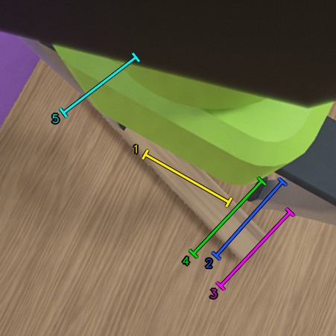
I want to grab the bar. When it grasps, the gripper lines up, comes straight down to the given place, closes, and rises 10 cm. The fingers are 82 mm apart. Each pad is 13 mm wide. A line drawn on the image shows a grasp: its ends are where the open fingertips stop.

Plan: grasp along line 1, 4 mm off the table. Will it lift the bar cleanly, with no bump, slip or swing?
No
